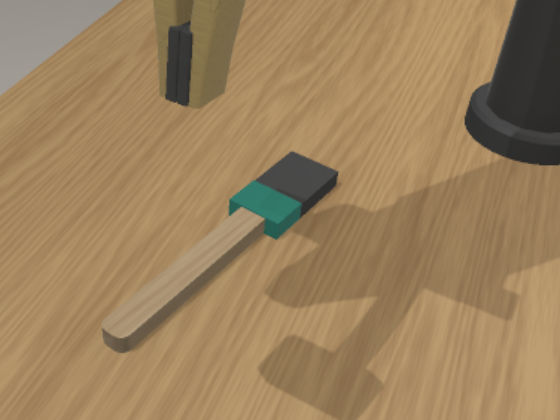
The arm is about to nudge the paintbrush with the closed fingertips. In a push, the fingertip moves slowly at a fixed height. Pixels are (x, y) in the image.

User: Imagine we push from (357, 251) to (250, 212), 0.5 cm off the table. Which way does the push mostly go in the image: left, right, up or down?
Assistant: left

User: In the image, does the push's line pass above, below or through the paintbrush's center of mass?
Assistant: Above it

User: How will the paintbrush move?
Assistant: It slides, and turns counterclockwise by about 20° (seen from above).
